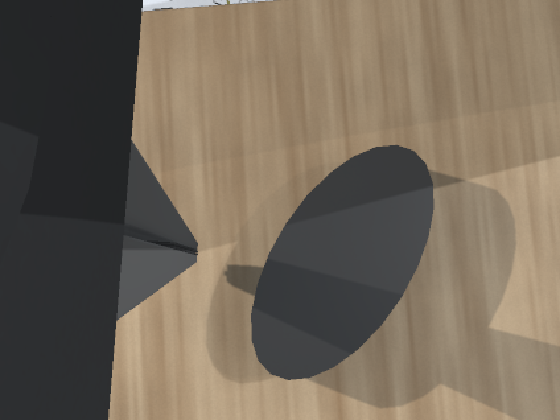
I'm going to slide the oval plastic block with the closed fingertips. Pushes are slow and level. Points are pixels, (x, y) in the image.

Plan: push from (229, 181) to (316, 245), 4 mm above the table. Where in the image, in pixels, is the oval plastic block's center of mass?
(340, 261)

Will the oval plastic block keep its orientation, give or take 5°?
Yes.
